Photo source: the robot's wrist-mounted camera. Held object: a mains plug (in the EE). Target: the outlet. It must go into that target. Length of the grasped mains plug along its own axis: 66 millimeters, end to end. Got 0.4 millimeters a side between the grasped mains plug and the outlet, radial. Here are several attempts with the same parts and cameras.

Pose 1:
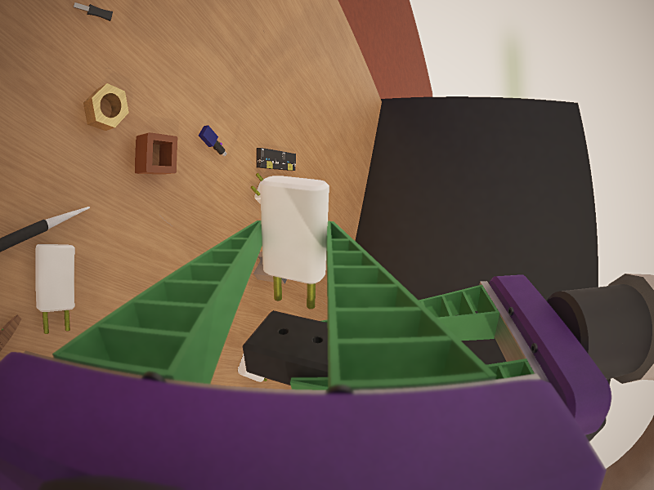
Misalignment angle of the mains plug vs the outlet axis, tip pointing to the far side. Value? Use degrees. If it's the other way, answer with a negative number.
0
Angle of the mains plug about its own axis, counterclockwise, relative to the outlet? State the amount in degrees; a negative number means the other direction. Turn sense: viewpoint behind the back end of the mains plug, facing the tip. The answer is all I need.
-1
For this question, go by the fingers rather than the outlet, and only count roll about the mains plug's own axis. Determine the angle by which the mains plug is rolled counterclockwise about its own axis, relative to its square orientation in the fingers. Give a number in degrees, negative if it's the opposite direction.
-20
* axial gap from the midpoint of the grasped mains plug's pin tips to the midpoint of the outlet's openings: 11 mm

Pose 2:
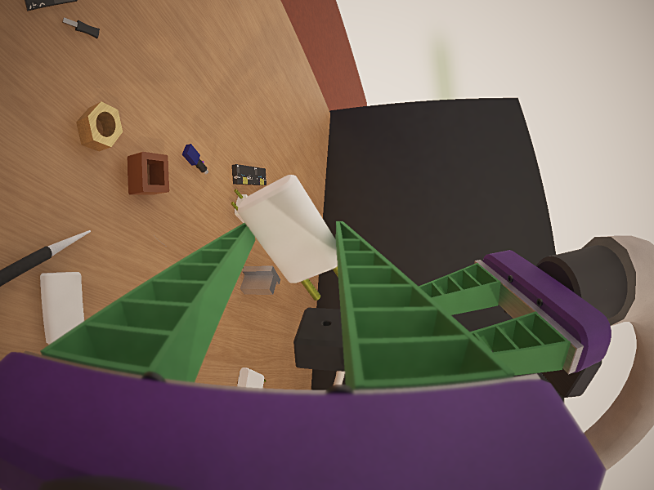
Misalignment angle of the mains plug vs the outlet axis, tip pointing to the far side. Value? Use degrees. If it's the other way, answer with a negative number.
10
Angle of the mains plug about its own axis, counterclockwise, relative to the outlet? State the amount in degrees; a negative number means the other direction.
0
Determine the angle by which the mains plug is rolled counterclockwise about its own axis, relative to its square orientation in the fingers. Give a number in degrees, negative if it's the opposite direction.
-5
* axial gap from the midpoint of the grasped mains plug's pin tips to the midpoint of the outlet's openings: 20 mm

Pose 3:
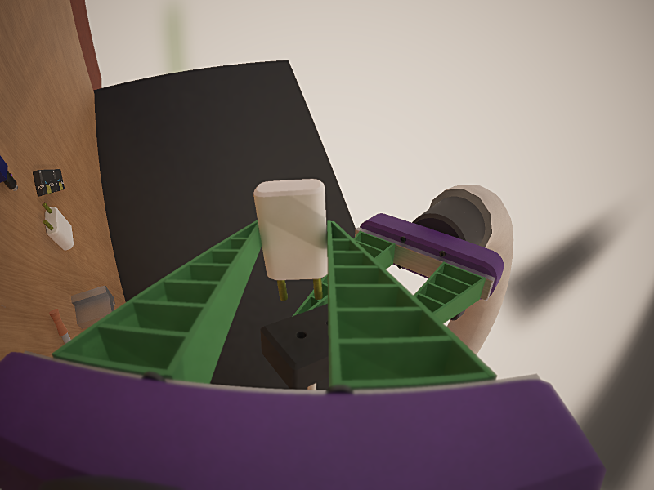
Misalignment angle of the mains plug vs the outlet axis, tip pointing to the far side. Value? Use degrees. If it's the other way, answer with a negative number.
6
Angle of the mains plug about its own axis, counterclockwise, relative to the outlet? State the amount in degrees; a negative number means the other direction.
-36
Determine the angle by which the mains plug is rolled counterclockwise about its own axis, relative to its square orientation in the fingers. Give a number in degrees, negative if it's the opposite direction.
0
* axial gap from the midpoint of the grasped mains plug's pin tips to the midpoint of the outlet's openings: 10 mm

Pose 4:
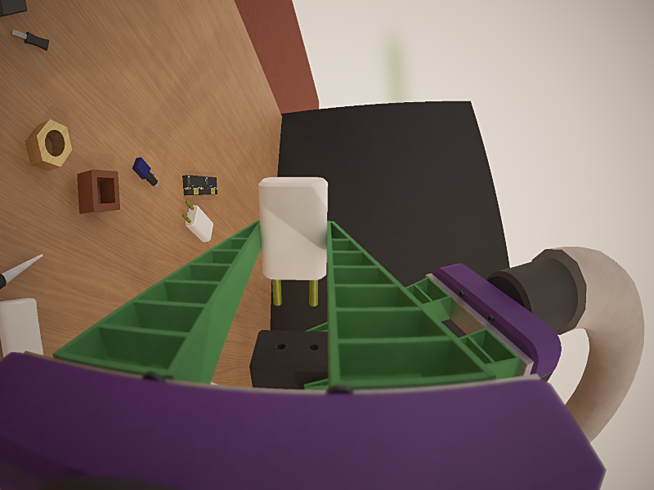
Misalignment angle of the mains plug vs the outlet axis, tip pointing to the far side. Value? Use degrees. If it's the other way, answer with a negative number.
0
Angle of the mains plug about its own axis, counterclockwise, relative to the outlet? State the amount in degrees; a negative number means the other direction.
0
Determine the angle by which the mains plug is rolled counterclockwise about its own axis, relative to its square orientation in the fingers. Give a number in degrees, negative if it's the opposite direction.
0
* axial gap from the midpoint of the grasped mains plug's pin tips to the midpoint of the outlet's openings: 28 mm
